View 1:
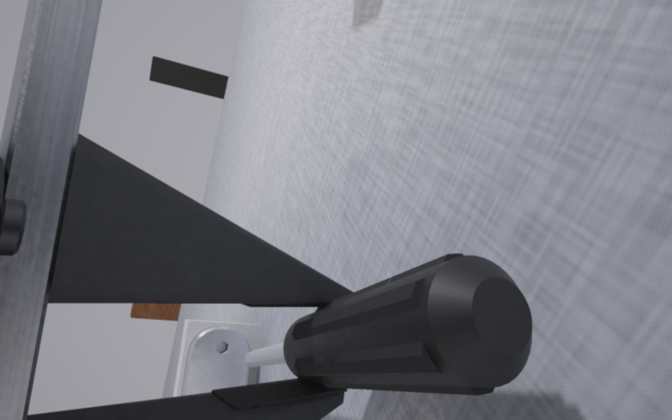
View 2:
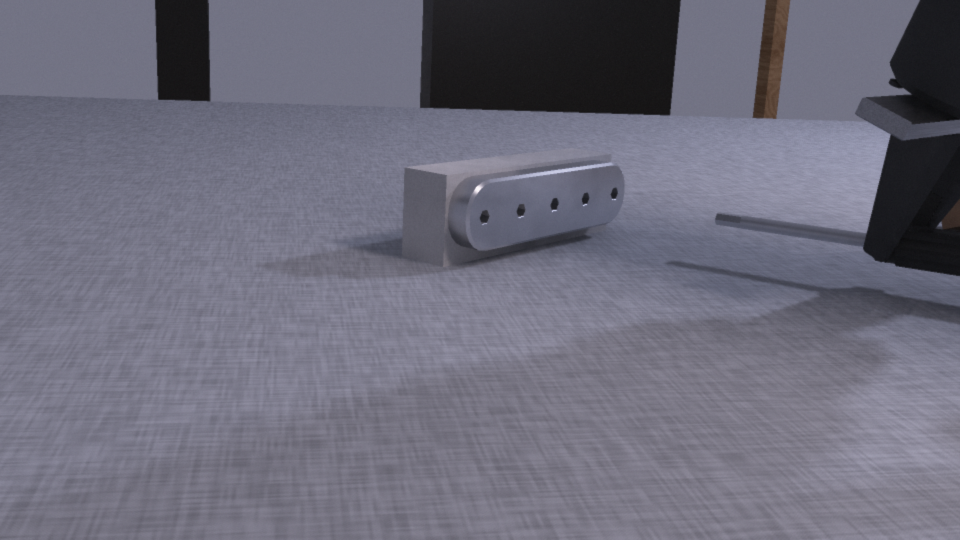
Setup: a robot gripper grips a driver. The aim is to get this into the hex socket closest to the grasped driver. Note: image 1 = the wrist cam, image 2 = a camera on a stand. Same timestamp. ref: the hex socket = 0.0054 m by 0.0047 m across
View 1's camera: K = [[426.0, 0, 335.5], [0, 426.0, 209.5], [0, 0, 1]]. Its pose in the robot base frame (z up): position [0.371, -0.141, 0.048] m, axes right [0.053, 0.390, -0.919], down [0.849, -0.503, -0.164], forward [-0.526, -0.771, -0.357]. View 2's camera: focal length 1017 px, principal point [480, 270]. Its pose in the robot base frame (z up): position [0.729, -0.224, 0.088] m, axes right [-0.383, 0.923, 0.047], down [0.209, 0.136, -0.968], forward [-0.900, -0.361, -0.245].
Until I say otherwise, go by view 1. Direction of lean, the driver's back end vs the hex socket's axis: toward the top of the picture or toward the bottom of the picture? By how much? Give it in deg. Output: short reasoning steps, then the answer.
Tip at [251, 358]
50 mm back along its center line: [299, 350]
If it were straight, that would be at [298, 382]
The difference has a component of 31.3 px toward the top of the picture
At about 4.71 px/mm, that's 31.3 / 4.71 = 6.6 mm
Its back end leans asin(6.6 / 50) = 8° that way, so its tip points toward the bottom of the picture
Answer: up, 8°
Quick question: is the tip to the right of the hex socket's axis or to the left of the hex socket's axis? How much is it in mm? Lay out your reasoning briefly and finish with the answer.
Tip at [251, 358], hex socket at [222, 347]
Gap along the axis ≈ 47.2 mm
Pushed straight in, it lands at [228, 347]
Its miss has a component of 6.1 px to the right
Scale that way ≈ 2.4 px/mm
Offset = 6.1 / 2.4 = 2.5 mm
Answer: right, 2.5 mm
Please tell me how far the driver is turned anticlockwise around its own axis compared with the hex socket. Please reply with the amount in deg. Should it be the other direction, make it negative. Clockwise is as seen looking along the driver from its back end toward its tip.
1
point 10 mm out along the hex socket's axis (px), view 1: [225, 349]
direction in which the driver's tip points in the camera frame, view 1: [-0.39, 0.34, 0.86]
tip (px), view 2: [716, 218]
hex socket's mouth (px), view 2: [614, 193]
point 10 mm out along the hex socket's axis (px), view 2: [635, 197]
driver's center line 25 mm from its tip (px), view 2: [781, 227]
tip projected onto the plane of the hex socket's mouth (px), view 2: [614, 199]
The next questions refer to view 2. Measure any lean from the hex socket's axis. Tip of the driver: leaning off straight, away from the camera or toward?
Toward
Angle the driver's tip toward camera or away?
away
